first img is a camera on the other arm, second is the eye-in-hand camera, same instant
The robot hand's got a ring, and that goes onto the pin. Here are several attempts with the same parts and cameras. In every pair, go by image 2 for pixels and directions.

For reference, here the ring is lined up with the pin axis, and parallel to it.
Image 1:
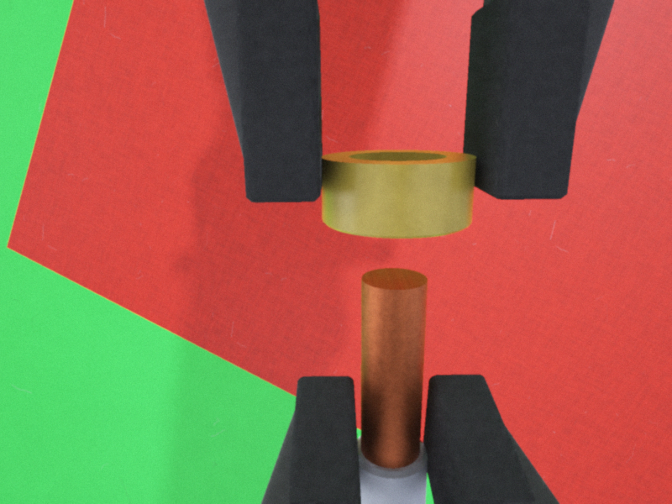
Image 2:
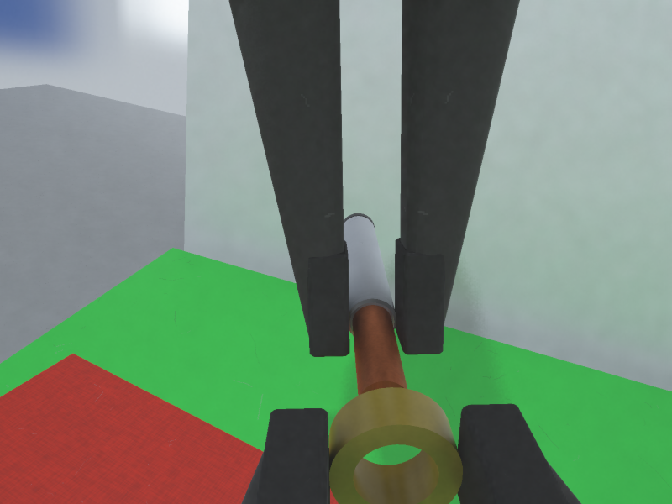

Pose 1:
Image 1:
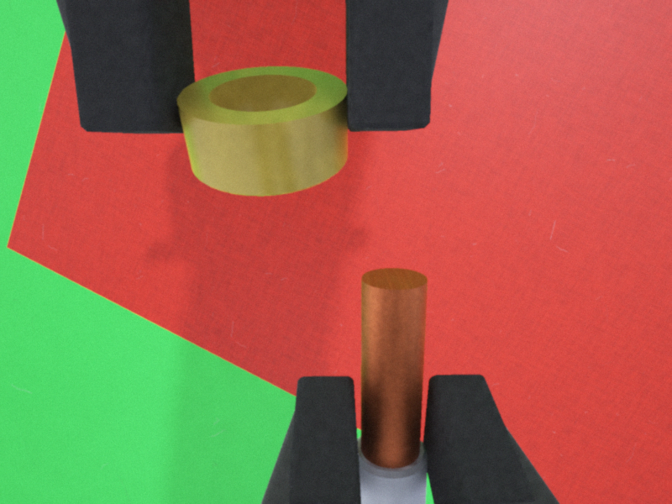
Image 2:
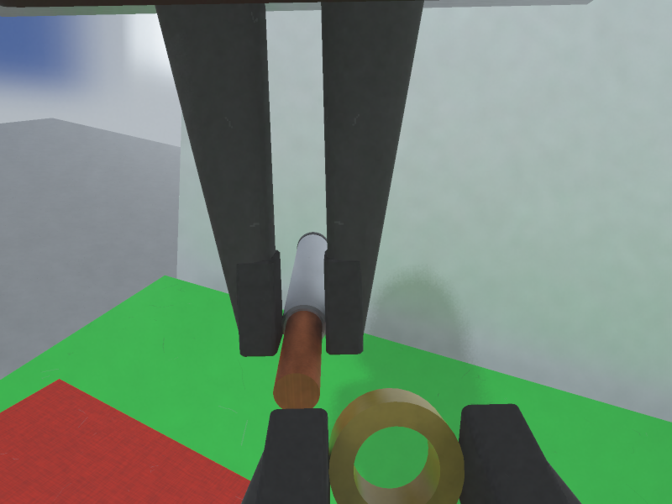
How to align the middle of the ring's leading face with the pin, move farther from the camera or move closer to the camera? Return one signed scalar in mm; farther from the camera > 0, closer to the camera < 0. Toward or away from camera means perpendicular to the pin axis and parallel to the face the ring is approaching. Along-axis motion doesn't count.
0.6
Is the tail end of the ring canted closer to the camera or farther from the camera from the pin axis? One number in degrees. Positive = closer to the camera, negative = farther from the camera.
21
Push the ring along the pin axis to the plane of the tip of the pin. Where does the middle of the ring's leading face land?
(379, 388)
